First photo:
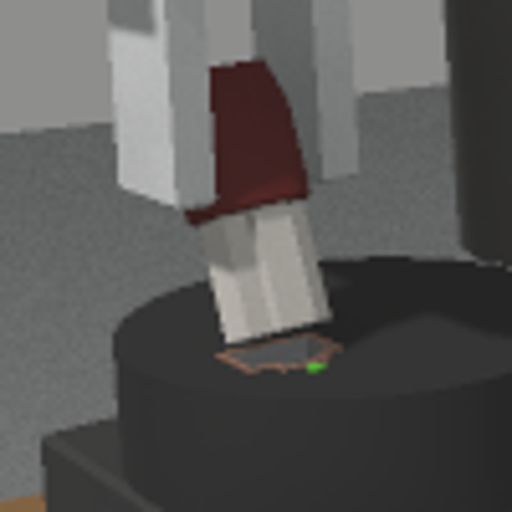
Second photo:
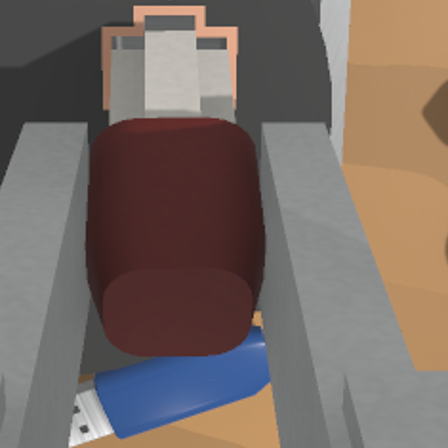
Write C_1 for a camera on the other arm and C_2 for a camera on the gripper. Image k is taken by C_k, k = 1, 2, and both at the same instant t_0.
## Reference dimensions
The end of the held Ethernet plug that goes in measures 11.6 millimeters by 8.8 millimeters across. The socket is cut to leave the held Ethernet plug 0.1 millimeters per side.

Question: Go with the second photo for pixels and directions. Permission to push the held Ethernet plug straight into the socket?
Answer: Not yet. Tilt the held Ethernet plug's back end 19.6° toward the camera, pivoting on its tip. Then slide it straight in.

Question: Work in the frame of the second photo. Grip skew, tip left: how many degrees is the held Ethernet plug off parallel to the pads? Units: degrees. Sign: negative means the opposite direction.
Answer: 1.3
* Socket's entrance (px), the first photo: (280, 351)
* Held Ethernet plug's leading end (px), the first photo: (279, 331)
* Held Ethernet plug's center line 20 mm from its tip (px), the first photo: (240, 173)
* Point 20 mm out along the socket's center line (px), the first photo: (270, 192)
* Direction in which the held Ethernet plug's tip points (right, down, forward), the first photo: [0.24, 0.94, -0.26]
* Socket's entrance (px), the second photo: (169, 68)
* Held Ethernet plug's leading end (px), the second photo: (169, 75)
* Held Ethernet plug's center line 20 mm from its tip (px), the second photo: (174, 205)
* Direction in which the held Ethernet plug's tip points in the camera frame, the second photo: [-0.03, -0.65, 0.76]
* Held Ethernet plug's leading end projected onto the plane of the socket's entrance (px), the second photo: (169, 68)
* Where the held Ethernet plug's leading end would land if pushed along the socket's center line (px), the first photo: (280, 351)
